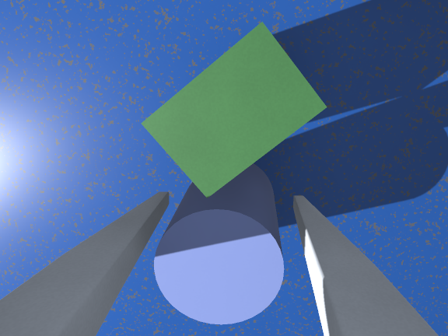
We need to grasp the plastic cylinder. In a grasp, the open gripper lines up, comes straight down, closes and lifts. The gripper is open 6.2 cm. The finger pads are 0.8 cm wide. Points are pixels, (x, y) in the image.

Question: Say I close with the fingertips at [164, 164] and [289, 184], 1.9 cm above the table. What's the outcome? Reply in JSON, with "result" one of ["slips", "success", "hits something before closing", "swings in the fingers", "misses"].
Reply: {"result": "slips"}
